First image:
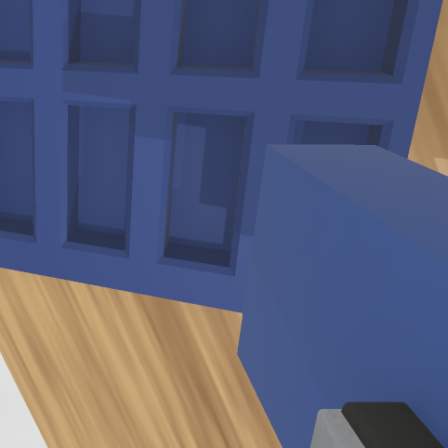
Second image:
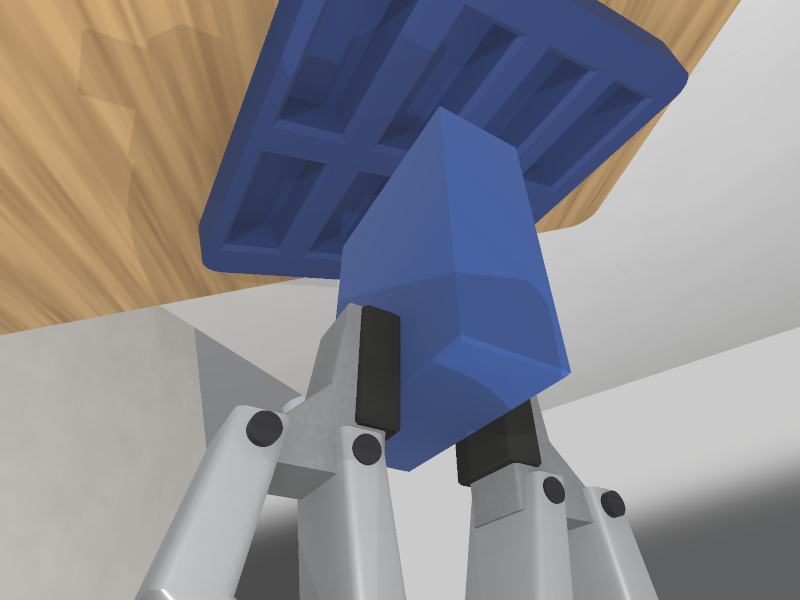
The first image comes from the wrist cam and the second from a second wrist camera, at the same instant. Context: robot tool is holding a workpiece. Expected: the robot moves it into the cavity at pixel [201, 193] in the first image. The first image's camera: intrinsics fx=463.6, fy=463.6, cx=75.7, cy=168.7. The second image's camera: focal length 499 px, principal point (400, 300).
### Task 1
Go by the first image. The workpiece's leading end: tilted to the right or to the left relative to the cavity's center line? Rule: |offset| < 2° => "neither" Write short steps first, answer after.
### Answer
Leading end at (299, 256)
30 mm back along its center line: (386, 349)
If it were straight, that would be at (319, 337)
The difference has a component of 70.1 px to the right
At about 7.16 px/mm, that's 70.1 / 7.16 = 9.8 mm
Its tail end leans asin(9.8 / 30) = 19° that way, so its leading end points to the left
Final answer: Left

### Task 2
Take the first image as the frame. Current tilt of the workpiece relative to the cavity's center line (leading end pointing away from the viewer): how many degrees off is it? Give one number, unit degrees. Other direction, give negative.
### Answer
-4

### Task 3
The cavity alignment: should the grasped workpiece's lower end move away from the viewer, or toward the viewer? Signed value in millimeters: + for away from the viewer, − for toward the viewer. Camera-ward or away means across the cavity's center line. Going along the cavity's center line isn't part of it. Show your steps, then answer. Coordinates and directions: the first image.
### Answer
The first image: leading end at (299, 256), cavity at (201, 193)
The second image: leading end at (420, 200), cavity at (444, 97)
Let g be the gap along the axis, d the offset away from the first image's camera, and s the offset to the right in the first image
s ≈ 24.3 mm
In the first image it looks 8.3 mm out along the axis: 0.32 g + 0.92 d - 0.22 s = 8.3
In the second image it looks 20.2 mm out along the axis: 0.71 g - 0.46 d - 0.53 s = 20.2
Solving: g = 45.9 mm, d = -1.1 mm
Final answer: 1.1
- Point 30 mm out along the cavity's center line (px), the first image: (193, 228)
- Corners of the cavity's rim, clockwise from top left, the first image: (172, 112), (247, 117), (229, 270), (162, 259)
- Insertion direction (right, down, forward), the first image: [0.32, -0.27, 0.91]
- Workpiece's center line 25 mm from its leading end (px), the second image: (423, 270)
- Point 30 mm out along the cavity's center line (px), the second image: (475, 163)
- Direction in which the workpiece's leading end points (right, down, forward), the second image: [0.00, -0.78, 0.63]
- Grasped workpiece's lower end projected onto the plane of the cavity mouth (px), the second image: (377, 86)
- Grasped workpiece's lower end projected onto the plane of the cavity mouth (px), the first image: (282, 191)

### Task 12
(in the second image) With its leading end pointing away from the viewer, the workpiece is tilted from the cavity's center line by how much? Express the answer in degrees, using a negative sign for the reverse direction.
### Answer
16

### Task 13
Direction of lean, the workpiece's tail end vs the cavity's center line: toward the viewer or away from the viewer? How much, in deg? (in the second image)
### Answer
Toward, 16°
